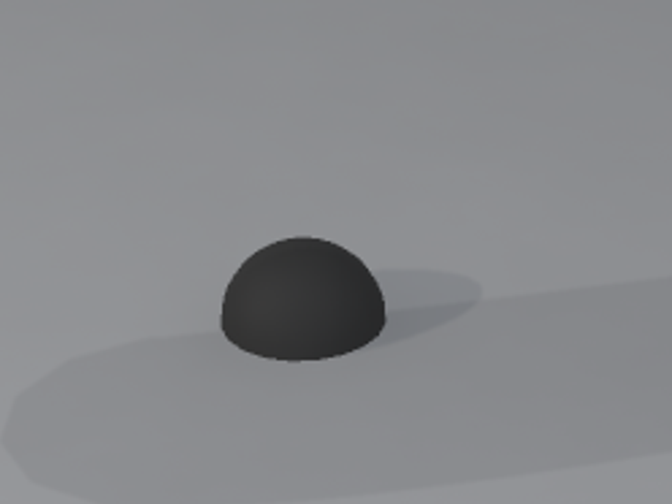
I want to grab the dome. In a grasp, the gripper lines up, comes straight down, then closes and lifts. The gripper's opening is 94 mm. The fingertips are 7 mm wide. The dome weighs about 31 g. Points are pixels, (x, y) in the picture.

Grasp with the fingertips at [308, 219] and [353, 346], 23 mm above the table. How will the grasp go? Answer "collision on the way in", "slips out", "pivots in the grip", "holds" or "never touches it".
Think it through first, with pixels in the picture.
Way in: clear.
The fingers overlap it by 6 mm from their tips.
They meet a corner or a slope.
That's too steep for friction to hold.
Answer: slips out
